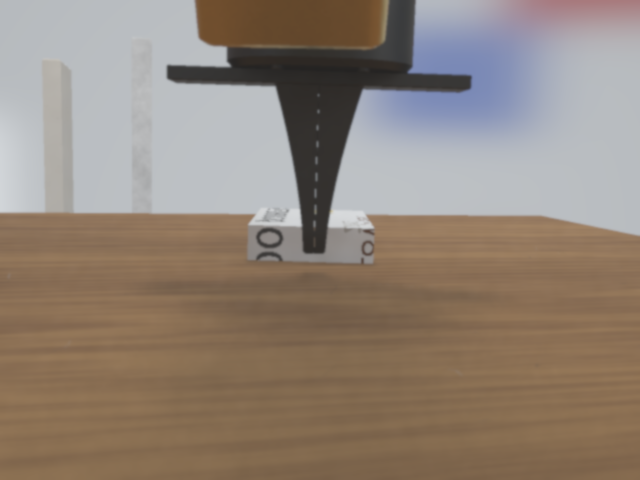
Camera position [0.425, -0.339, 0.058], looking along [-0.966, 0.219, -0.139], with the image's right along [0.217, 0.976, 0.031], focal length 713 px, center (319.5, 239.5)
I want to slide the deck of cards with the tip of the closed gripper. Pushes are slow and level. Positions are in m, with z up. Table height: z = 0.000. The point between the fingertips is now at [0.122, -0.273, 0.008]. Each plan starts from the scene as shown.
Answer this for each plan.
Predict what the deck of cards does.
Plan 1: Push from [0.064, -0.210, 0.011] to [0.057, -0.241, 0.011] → It slides along with almost no turn.
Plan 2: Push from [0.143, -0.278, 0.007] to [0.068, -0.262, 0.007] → It slides along with almost no turn.
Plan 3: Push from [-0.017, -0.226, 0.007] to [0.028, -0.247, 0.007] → It slides along with almost no turn.
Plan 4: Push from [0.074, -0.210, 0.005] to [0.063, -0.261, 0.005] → It slides, and turns clockwise by about 15° (seen from above).
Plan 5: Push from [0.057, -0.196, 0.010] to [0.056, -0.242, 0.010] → It slides along with almost no turn.
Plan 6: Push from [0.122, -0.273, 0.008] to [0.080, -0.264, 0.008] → It slides along with almost no turn.
